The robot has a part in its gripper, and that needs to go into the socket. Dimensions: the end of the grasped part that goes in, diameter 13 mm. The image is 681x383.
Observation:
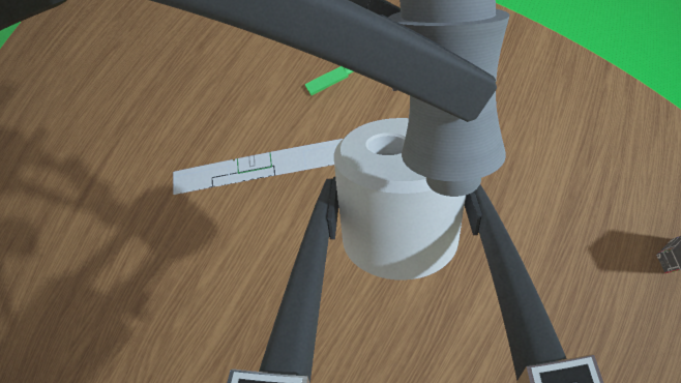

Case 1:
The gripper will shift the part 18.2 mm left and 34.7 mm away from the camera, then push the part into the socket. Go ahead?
Not yet. Tilt the part's back end 4° right, pivoting on its tip. Then make that move, and push it straight in.

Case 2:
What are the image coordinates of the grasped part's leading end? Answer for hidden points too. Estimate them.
x=453, y=181

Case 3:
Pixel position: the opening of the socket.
x=388, y=143

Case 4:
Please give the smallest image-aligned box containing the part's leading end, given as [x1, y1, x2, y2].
[427, 167, 479, 196]

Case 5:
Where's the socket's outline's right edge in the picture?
x=408, y=144

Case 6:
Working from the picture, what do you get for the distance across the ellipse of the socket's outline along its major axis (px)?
40

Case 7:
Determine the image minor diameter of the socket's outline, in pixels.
20

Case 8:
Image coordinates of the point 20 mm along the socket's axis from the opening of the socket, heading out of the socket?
x=387, y=86

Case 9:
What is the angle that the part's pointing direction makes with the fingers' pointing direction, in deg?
56

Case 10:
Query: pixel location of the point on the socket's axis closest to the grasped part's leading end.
x=387, y=114
